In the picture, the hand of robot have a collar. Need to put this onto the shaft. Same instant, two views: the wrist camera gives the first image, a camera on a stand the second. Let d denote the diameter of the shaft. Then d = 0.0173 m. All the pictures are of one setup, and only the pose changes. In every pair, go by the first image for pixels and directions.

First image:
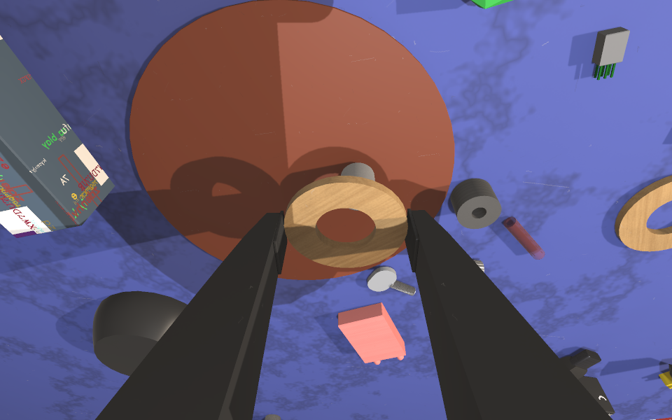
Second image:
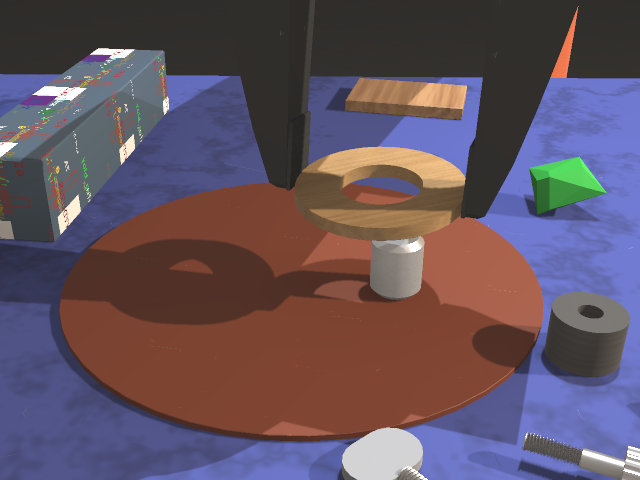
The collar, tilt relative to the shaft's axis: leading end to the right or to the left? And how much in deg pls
right, 1°
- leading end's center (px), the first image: [345, 222]
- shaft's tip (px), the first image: [358, 199]
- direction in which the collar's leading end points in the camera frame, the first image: [0.03, -0.69, 0.72]

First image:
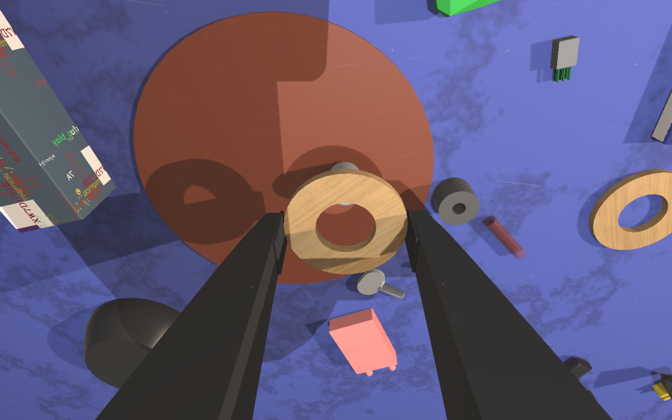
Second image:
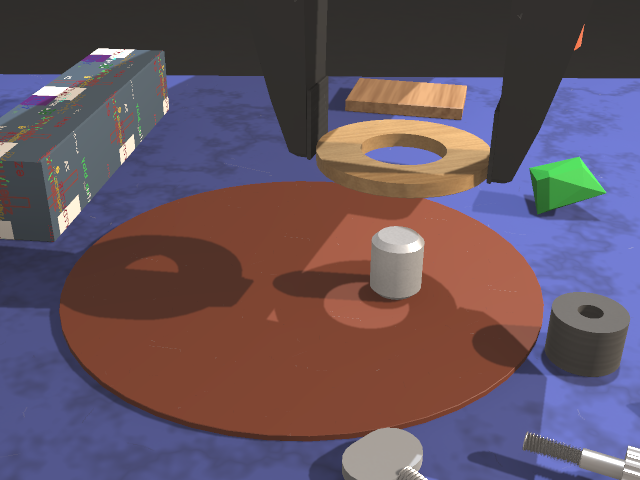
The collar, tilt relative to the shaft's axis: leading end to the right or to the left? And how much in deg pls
0°
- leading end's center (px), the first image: [345, 222]
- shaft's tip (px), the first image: [345, 193]
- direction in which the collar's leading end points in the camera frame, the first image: [0.00, -0.54, 0.84]

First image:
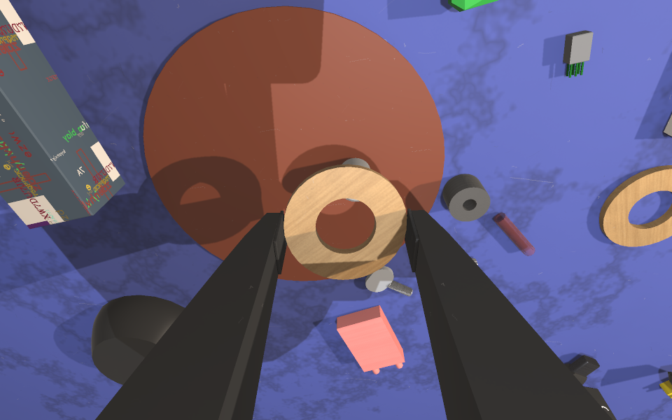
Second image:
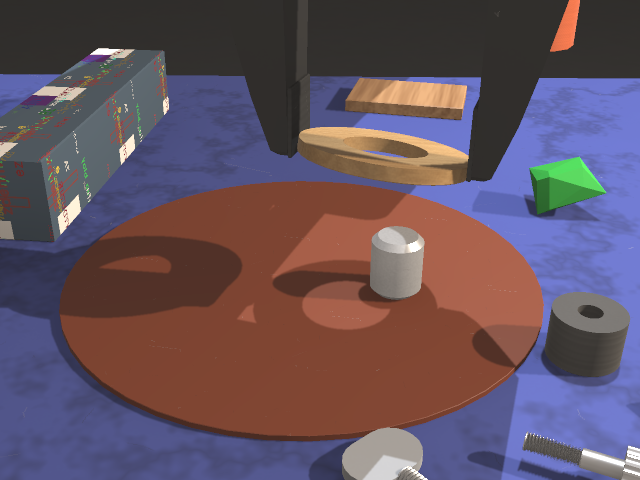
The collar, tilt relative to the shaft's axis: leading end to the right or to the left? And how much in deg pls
left, 5°
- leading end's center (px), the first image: [345, 222]
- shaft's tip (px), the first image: [356, 189]
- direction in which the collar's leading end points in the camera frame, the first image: [-0.07, -0.37, 0.93]

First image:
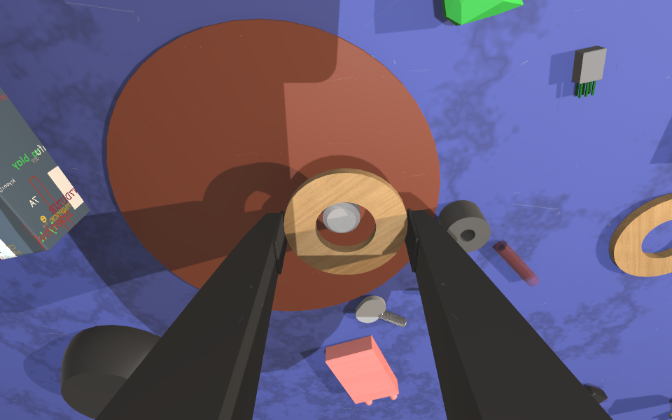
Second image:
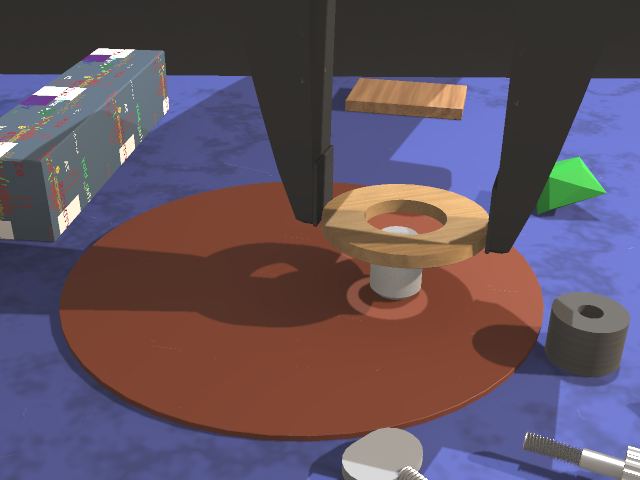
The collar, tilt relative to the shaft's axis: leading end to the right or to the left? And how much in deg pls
right, 1°
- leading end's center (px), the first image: [345, 222]
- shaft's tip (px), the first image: [341, 220]
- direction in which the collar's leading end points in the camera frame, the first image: [0.01, -0.53, 0.85]

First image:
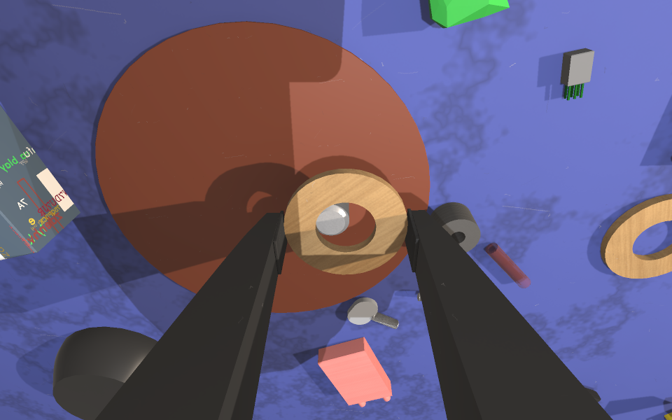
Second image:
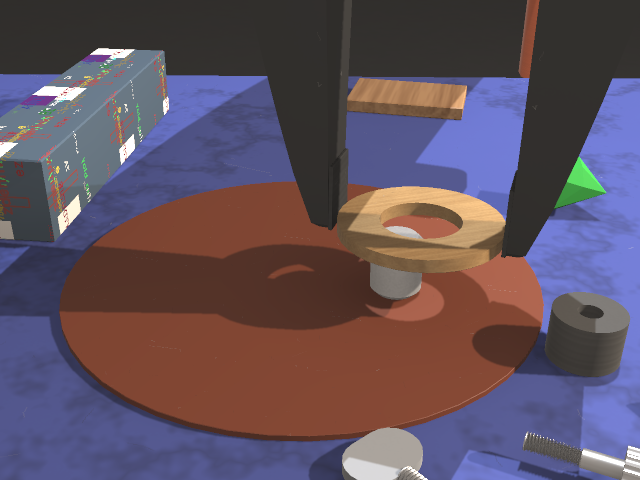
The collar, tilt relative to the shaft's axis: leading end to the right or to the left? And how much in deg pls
0°
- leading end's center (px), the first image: [345, 222]
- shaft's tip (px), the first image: [330, 222]
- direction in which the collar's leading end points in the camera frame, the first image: [0.01, -0.54, 0.84]

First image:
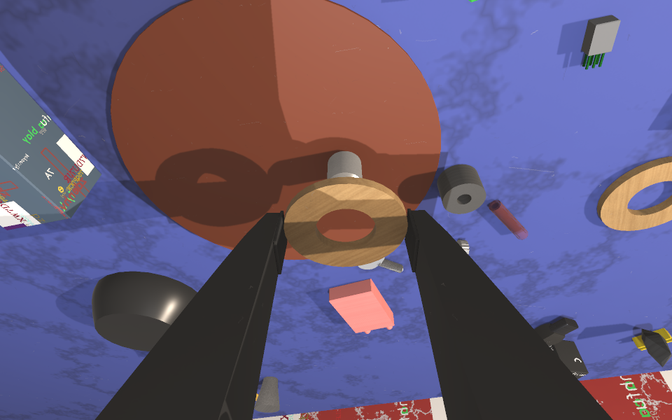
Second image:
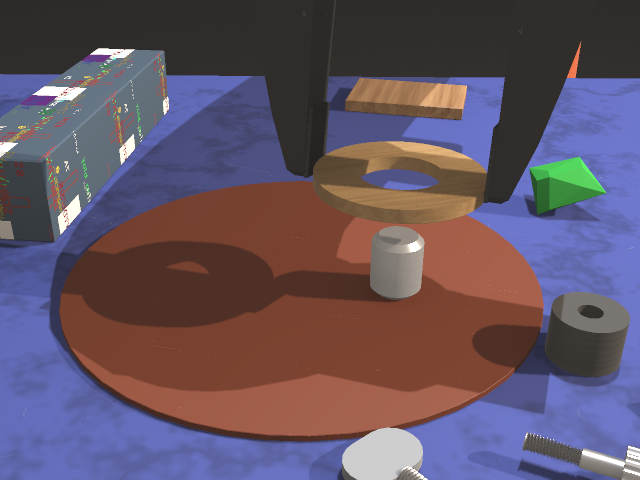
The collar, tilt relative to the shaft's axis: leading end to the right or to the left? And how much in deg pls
0°
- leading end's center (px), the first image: [345, 222]
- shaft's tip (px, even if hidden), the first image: [344, 189]
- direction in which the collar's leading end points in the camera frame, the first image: [-0.01, -0.71, 0.71]
